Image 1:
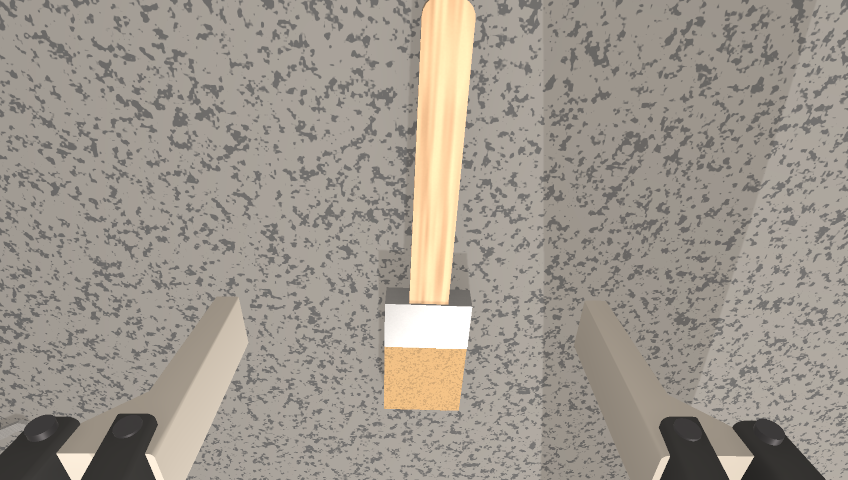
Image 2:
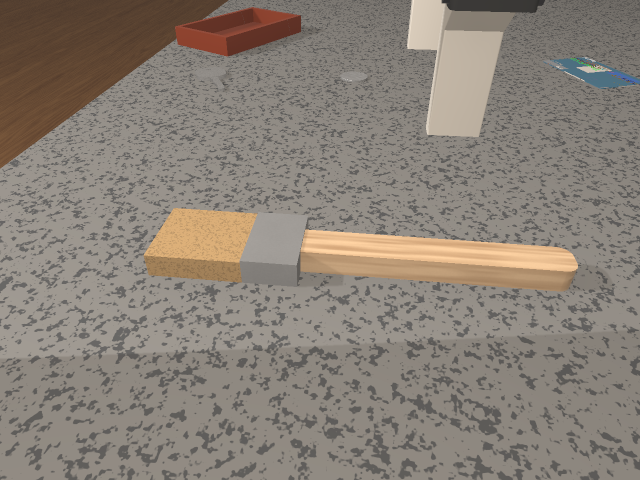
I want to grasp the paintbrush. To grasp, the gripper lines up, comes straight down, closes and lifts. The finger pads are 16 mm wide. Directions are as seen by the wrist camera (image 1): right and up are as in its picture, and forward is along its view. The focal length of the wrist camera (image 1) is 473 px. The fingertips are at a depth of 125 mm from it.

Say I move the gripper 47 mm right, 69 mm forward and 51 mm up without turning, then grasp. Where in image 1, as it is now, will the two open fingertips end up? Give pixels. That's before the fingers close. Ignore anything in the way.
(422, 168) and (637, 171)

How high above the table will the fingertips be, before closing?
3 mm

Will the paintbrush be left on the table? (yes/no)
yes
